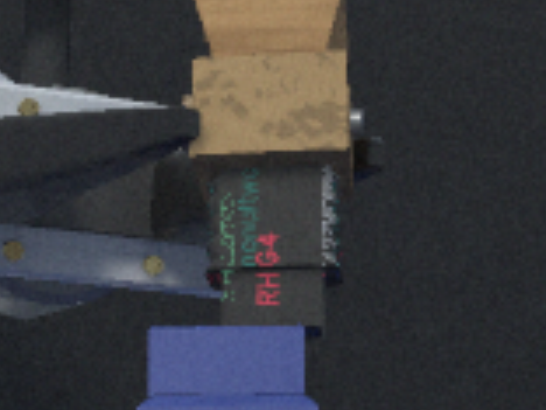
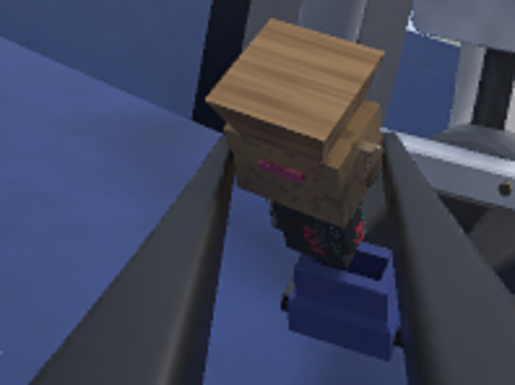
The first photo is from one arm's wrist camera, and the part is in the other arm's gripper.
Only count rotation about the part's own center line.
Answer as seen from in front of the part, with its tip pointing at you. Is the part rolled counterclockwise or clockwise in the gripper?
Counterclockwise

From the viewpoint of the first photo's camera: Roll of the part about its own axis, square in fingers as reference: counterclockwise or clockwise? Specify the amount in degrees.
Counterclockwise, 29°

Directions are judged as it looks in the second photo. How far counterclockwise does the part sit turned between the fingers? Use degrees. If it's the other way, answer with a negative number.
-29
